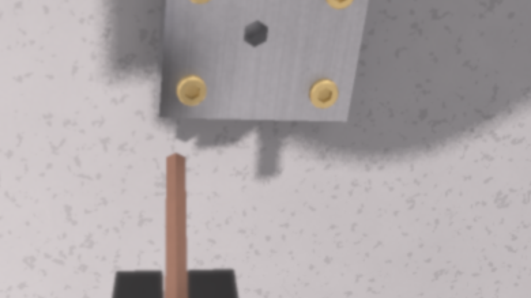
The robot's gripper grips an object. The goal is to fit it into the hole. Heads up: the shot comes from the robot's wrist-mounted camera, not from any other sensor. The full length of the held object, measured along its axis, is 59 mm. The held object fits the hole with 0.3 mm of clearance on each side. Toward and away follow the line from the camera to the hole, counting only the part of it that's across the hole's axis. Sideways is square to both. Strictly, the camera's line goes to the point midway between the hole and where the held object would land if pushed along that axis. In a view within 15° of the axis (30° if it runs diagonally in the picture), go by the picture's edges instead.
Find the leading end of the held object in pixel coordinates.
(176, 160)
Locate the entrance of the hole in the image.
(255, 33)
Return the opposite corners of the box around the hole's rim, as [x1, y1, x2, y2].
[243, 20, 268, 46]
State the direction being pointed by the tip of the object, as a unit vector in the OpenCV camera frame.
[-0.01, -0.72, 0.69]
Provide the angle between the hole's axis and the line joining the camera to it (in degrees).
21°
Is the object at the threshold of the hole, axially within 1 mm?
Yes
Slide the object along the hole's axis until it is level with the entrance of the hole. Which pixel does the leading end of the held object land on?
(175, 159)
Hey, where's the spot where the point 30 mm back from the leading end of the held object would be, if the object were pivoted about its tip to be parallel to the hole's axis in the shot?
(200, 239)
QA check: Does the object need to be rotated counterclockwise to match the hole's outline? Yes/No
No
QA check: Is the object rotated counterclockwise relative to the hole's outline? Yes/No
Yes
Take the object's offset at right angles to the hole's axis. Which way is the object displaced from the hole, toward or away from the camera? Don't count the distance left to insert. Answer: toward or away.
away
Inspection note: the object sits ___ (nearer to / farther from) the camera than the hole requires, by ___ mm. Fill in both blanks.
Farther from, 15.2 mm
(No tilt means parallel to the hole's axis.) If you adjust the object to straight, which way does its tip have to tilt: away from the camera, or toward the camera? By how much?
Away from the camera, 8 degrees
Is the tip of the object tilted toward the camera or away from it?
toward
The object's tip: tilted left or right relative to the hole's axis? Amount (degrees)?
Right, 11°
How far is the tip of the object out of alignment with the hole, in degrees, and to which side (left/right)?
11 degrees, right
